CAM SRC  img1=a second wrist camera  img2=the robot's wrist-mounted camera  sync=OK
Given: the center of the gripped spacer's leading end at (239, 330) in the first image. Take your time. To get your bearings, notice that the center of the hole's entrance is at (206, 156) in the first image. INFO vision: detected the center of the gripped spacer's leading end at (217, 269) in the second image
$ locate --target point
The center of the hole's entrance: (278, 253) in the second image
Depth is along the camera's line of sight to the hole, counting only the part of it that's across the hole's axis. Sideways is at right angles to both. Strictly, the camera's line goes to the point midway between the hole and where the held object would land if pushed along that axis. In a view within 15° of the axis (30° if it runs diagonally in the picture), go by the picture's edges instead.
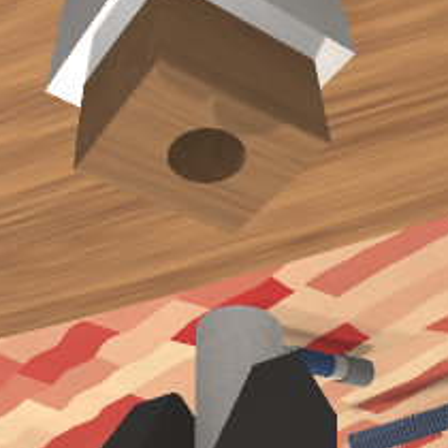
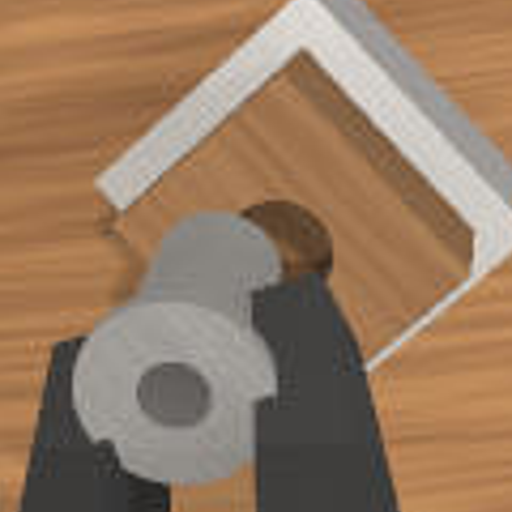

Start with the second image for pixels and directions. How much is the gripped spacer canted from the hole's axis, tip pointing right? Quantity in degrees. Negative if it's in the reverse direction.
-6
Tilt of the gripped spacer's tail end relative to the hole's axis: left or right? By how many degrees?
6° right
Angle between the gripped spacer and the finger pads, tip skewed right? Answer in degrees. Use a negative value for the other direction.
-1
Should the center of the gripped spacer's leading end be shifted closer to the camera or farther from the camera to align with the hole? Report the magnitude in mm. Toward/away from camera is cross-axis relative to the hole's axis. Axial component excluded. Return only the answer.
4.4 mm farther
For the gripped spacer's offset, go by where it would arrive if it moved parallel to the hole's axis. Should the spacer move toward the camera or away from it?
away
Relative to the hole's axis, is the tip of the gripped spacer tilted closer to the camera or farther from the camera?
Closer
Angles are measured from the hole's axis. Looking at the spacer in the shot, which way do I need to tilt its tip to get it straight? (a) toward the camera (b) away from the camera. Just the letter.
b
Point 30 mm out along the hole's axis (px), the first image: (218, 320)
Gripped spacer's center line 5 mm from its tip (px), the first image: (239, 360)
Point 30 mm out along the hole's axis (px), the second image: (232, 334)
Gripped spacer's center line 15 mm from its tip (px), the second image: (196, 331)
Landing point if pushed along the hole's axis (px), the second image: (263, 202)
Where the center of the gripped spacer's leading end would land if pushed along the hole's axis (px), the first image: (225, 179)
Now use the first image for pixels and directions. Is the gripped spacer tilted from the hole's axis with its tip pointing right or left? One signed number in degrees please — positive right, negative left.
4
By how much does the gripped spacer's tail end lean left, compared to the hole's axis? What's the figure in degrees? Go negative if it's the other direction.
4
